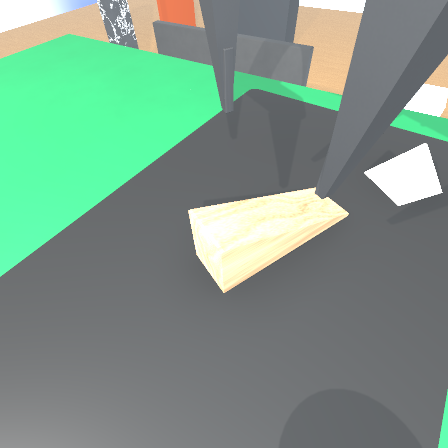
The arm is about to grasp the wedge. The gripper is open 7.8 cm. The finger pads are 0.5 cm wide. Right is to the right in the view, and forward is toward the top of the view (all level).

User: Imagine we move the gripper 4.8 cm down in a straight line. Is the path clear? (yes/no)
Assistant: yes
